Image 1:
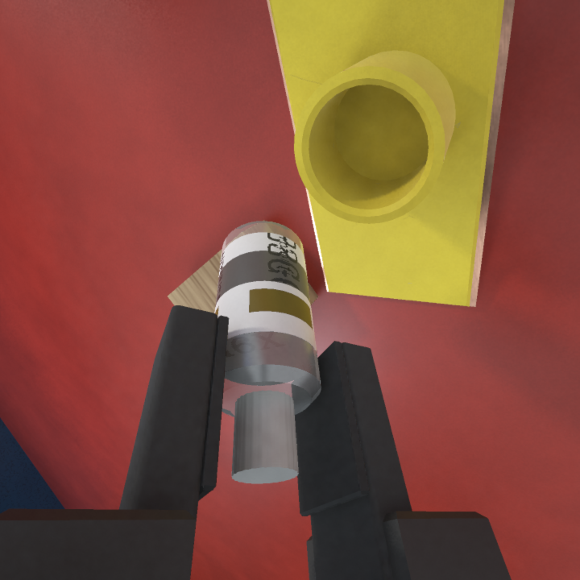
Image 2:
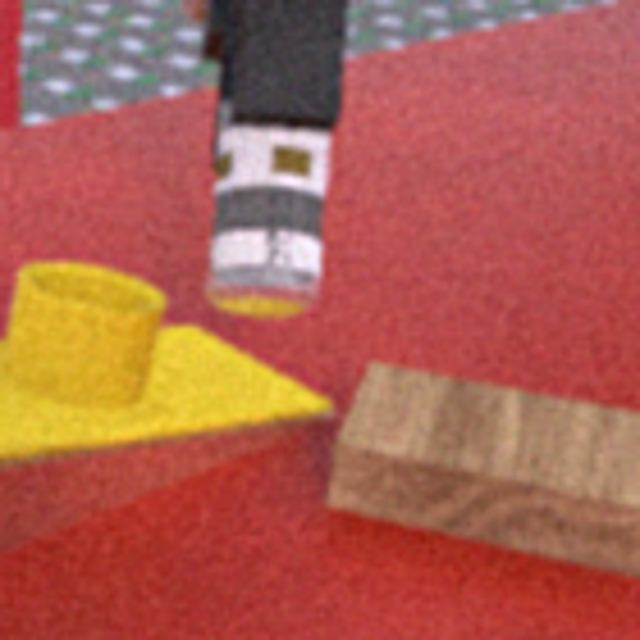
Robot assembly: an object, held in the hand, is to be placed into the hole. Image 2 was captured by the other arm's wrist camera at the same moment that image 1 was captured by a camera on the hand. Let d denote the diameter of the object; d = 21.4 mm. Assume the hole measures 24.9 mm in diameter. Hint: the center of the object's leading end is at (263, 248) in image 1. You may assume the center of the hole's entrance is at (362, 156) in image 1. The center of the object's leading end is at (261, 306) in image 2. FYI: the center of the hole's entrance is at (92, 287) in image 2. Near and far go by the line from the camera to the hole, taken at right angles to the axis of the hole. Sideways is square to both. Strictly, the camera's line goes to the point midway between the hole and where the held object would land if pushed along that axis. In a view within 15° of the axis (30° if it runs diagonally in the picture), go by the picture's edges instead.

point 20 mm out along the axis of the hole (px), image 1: (328, 197)
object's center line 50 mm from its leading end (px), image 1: (265, 445)
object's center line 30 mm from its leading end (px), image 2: (272, 159)
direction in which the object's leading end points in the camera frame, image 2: [-0.08, 0.99, -0.06]
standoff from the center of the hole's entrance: 0.5 cm
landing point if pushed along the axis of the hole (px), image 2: (254, 331)
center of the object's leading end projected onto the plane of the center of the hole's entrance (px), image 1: (272, 239)
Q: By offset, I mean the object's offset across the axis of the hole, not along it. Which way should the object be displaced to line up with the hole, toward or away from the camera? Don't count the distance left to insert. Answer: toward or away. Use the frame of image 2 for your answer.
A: away
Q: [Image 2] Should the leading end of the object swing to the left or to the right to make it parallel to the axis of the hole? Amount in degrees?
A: left, 9°
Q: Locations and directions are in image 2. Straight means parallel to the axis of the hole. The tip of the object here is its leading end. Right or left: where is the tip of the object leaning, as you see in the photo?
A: right
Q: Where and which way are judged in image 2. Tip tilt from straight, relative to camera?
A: 28° toward the camera.
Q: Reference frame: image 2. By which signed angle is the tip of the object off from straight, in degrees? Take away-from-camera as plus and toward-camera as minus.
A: -28°
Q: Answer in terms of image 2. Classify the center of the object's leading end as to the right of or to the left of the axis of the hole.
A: right
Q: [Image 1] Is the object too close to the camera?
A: No.
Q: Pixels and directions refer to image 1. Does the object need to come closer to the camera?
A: Yes.
